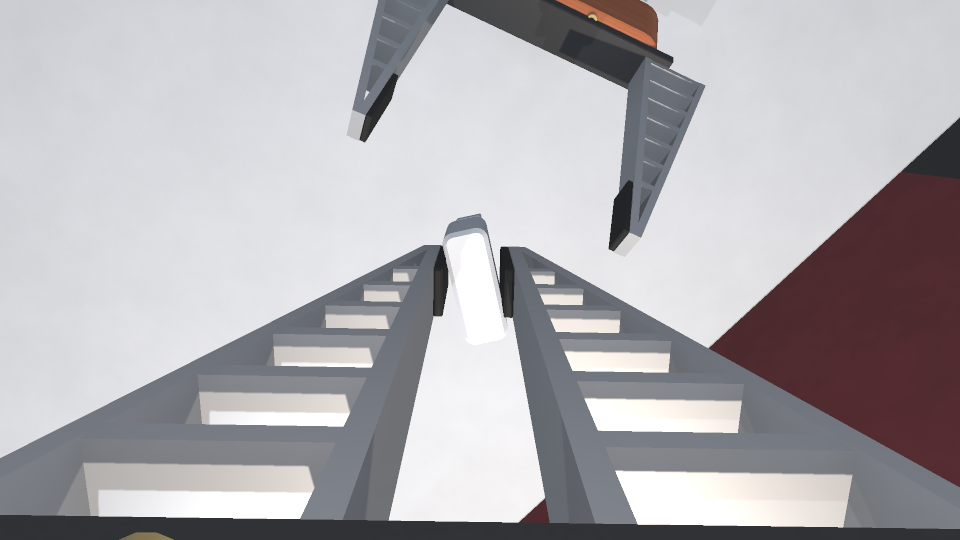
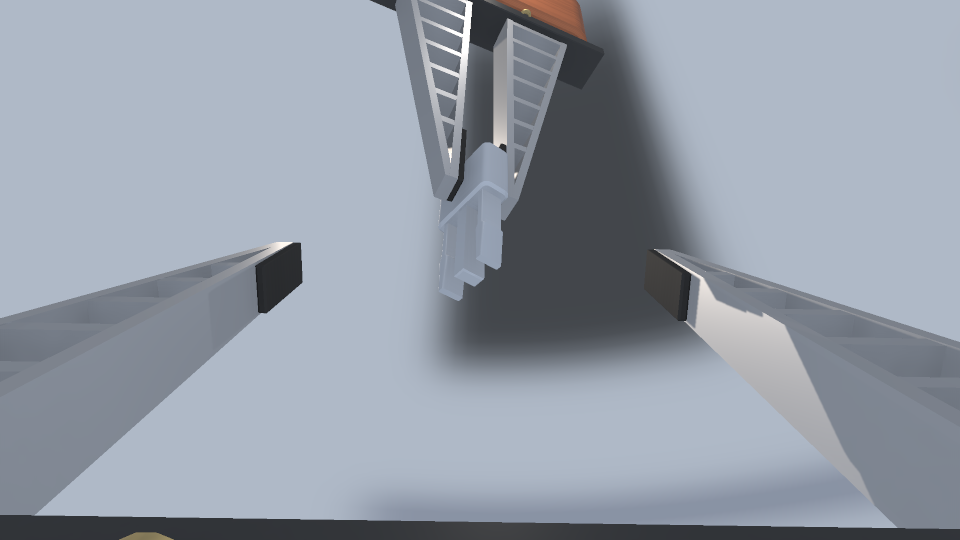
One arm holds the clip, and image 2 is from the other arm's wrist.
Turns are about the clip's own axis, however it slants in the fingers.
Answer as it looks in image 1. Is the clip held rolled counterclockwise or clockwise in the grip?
Counterclockwise
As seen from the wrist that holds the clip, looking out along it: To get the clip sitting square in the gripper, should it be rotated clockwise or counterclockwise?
Clockwise
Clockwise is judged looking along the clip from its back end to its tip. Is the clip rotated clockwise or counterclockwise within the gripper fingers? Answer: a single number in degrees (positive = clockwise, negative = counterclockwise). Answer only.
-14
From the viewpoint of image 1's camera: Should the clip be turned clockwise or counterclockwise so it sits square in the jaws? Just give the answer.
Clockwise
